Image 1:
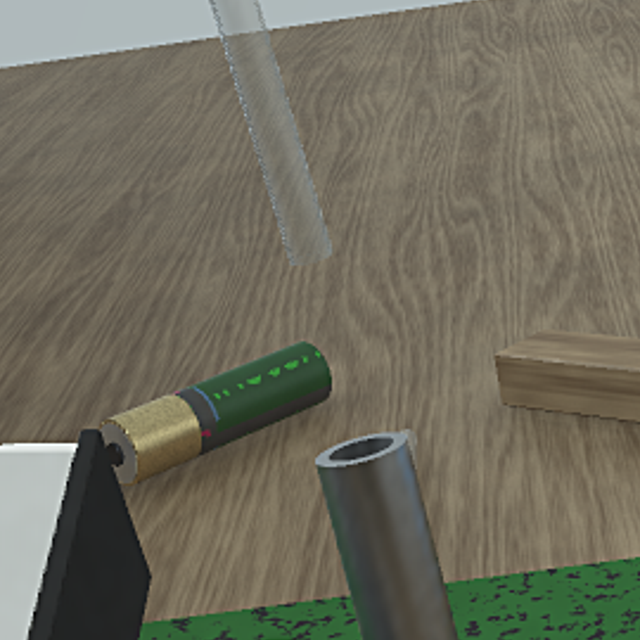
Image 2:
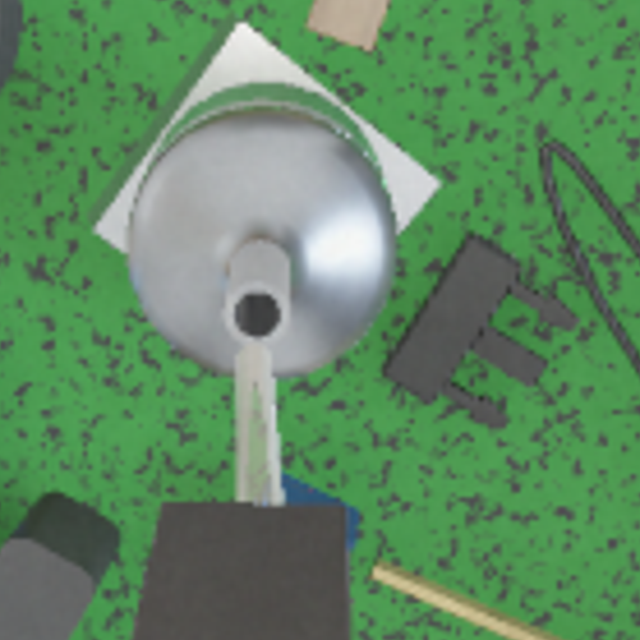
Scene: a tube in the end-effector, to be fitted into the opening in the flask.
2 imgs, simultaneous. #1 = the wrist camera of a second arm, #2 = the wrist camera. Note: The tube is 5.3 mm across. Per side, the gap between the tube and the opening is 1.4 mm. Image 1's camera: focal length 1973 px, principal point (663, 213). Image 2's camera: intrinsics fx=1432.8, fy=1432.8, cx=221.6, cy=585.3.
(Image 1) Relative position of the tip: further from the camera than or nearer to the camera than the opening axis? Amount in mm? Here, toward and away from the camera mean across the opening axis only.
0.4 mm further

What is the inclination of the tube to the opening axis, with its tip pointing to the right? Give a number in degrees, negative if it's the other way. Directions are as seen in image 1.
2

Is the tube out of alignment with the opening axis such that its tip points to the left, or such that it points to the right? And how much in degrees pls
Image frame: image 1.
2 degrees right
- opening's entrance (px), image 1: (361, 449)
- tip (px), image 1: (312, 258)
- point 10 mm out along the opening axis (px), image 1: (341, 371)
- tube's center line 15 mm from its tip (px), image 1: (275, 139)
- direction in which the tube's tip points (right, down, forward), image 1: [0.24, 0.94, 0.24]
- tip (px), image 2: (254, 359)
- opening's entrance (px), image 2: (257, 314)
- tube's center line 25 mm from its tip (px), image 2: (255, 402)
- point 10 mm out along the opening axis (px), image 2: (256, 331)
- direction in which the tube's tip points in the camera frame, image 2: [0.01, -0.39, 0.92]
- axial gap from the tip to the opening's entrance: 24.2 mm
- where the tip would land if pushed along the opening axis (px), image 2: (257, 317)
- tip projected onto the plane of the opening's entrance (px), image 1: (361, 448)
